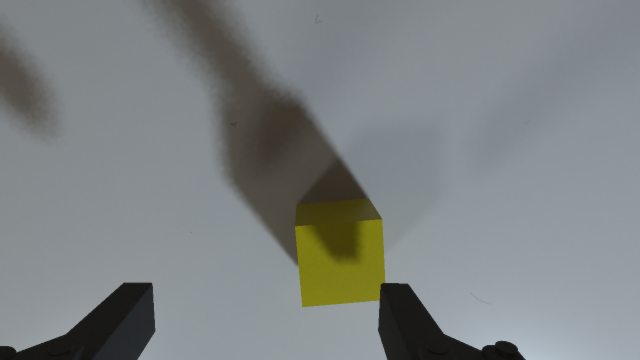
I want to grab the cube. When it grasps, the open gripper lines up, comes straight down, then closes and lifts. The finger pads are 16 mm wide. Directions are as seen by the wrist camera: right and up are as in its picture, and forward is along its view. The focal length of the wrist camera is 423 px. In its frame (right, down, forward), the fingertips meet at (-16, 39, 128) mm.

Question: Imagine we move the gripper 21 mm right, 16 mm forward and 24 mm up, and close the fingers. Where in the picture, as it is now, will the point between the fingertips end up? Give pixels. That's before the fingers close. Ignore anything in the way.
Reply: (334, 224)

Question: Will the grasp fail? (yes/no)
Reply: no

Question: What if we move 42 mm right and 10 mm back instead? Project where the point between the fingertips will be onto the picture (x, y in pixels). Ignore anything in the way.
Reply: (411, 320)

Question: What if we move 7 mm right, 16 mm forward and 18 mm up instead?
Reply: (294, 240)
